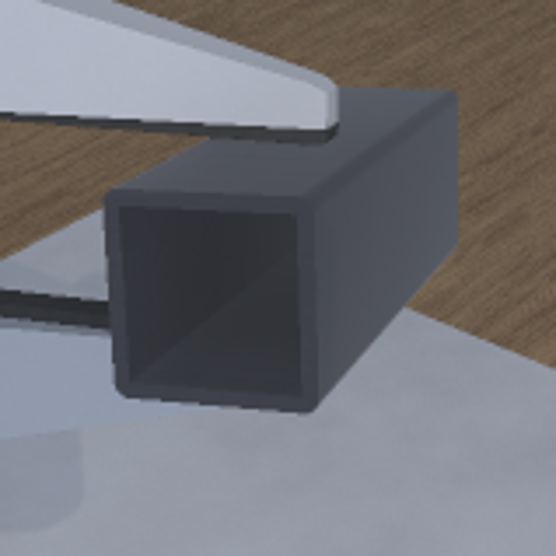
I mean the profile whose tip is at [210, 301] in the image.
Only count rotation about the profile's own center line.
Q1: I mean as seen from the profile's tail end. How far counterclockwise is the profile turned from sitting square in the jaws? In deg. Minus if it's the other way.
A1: -2
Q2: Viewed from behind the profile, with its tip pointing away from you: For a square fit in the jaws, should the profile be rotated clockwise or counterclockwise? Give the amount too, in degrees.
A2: Counterclockwise, 2 degrees
